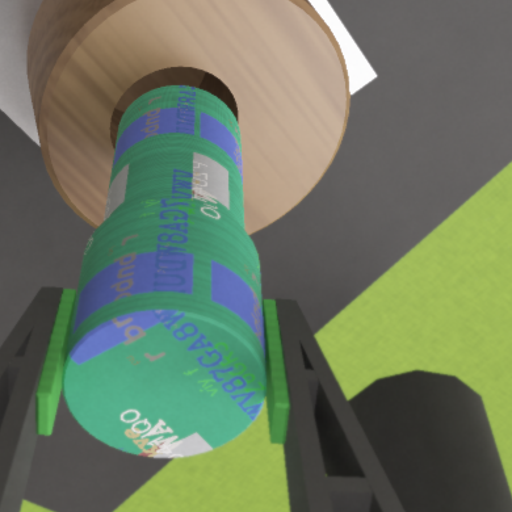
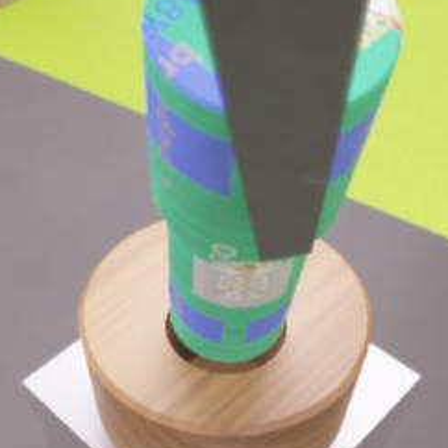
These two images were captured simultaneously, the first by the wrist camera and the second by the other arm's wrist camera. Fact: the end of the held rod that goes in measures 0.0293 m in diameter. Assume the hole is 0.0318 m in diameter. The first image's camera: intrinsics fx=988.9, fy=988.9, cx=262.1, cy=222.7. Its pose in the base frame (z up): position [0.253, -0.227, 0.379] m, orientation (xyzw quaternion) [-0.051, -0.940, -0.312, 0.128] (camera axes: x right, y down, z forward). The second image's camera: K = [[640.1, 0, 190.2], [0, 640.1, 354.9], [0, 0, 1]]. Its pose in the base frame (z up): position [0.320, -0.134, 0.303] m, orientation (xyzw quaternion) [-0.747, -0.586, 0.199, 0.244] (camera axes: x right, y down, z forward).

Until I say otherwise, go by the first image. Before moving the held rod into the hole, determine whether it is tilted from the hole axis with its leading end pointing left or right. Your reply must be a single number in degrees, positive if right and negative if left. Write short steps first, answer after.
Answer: Leading end at (179, 136)
50 mm back along its center line: (172, 263)
If it were straight, that would be at (231, 262)
The difference has a component of 55.2 px left
At about 5.03 px/mm, that's 55.2 / 5.03 = 11.0 mm
Its tail end leans asin(11.0 / 50) = 13° that way, so its leading end points right
Final answer: 13
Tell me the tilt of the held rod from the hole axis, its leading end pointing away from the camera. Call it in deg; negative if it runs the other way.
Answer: 5
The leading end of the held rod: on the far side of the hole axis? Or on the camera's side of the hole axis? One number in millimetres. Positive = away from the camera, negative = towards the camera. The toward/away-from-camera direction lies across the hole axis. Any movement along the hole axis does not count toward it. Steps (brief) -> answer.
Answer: The first image: leading end at (179, 136), hole at (175, 125)
The second image: leading end at (227, 311), hole at (226, 324)
Let g be the gap along the axis, d the offset away from the first image's camera, and s the offset to the right in the first image
s ≈ 0.0 mm
In the first image it looks 2.7 mm out along the axis: 0.53 g + 0.85 d = 2.7
In the second image it looks 0.1 mm across the axis (right is positive): 0.84 d - 0.55 s = 0.1
Solving: g = 4.9 mm, d = 0.1 mm
Final answer: 0.1
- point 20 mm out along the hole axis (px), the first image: (193, 169)
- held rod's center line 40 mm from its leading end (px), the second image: (241, 219)
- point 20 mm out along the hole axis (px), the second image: (228, 270)
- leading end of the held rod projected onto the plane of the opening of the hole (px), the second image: (226, 324)
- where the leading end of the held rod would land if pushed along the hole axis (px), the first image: (175, 126)
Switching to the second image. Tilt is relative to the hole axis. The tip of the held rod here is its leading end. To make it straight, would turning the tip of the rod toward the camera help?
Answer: Yes
